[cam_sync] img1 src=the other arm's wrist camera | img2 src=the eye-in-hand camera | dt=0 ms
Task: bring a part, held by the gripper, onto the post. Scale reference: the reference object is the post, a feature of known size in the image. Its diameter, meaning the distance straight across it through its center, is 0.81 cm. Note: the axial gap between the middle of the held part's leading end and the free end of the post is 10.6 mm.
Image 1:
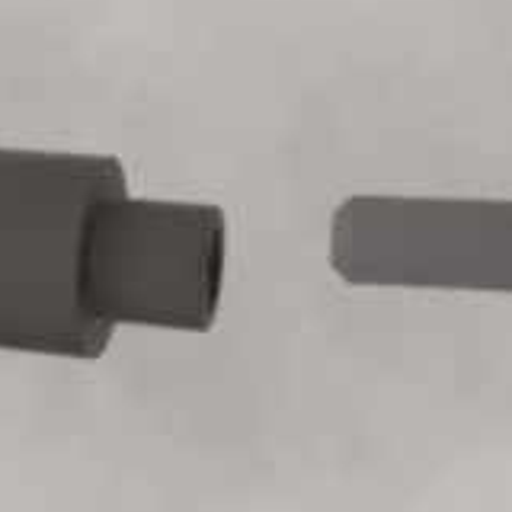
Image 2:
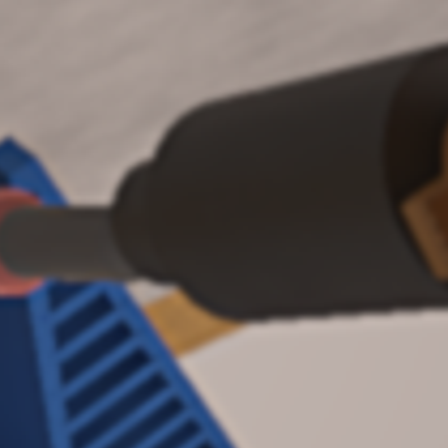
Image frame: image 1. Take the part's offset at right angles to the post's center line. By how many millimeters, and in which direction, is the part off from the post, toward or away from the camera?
4.4 mm away from the camera
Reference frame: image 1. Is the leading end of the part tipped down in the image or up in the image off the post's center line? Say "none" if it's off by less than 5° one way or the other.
none
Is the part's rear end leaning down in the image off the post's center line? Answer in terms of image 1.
no
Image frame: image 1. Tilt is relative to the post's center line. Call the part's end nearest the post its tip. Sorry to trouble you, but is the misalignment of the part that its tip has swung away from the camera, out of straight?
No
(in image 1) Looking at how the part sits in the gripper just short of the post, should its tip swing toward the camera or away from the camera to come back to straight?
Its tip should swing 5° away from the camera.
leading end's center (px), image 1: [214, 269]
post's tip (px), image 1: [331, 238]
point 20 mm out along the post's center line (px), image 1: [110, 228]
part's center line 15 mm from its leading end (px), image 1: [63, 254]
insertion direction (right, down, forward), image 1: [0.96, 0.05, -0.26]
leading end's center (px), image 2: [163, 222]
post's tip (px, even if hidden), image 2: [139, 243]
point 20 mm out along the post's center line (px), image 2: [276, 244]
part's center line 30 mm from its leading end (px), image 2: [400, 184]
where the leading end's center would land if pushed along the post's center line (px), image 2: [96, 222]
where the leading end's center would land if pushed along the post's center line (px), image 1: [329, 274]
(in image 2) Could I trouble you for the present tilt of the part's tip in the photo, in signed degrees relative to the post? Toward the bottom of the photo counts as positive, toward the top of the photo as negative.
+5°
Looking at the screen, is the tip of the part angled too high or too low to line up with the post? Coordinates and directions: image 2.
Too low
